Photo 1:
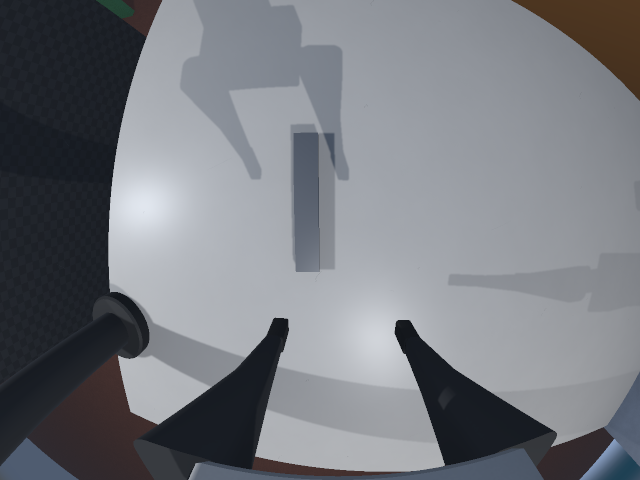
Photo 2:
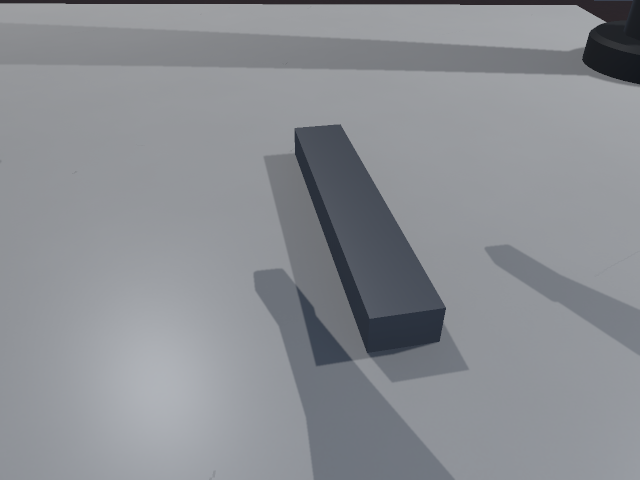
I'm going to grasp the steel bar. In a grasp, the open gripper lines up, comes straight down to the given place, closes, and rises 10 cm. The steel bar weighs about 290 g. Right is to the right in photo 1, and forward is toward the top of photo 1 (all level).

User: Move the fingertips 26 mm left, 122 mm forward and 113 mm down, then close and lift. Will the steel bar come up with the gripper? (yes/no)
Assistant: yes

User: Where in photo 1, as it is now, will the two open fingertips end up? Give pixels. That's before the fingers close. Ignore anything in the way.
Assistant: [275, 142] and [342, 142]

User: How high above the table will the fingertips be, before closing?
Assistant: 4 mm

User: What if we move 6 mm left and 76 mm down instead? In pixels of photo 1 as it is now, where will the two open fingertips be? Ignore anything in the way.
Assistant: [293, 282] and [367, 284]

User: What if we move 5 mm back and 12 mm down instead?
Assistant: [291, 323] and [390, 325]
